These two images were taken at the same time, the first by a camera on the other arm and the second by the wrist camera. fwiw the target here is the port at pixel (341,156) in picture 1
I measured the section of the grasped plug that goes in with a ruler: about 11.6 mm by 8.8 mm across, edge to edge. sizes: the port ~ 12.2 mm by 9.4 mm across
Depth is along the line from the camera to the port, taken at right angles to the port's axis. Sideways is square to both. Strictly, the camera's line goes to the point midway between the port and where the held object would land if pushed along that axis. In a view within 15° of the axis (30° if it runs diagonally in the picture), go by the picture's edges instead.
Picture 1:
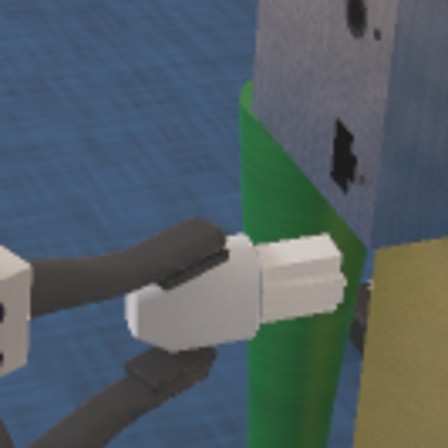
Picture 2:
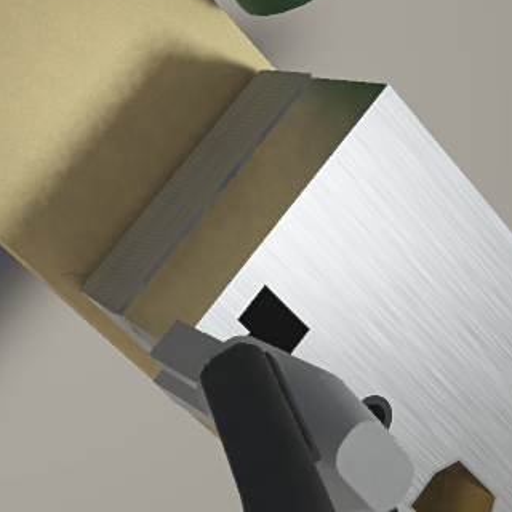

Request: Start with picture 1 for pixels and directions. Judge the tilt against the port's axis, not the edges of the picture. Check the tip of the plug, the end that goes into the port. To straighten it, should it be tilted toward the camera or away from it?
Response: Away from it
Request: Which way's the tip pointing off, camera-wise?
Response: Toward the camera.
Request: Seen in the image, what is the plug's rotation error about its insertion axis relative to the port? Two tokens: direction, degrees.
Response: clockwise 2.7
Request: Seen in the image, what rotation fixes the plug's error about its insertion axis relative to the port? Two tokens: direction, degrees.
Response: anticlockwise 2.7
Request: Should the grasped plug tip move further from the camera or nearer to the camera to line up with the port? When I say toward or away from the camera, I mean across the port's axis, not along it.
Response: further
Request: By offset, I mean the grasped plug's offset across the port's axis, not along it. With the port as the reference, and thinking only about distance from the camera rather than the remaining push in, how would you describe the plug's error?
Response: Closer to the camera than the target
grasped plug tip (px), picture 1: (332, 271)
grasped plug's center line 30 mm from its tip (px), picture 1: (165, 300)
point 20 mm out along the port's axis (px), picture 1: (236, 171)
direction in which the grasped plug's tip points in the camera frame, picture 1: [0.94, -0.14, 0.33]
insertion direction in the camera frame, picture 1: [0.91, -0.14, 0.38]
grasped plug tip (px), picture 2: (186, 361)
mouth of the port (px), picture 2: (274, 324)
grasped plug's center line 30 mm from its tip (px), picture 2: (335, 444)
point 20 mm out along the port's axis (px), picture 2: (367, 372)
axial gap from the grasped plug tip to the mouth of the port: 7.0 mm
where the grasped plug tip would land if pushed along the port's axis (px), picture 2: (161, 344)
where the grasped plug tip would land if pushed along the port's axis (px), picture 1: (369, 265)
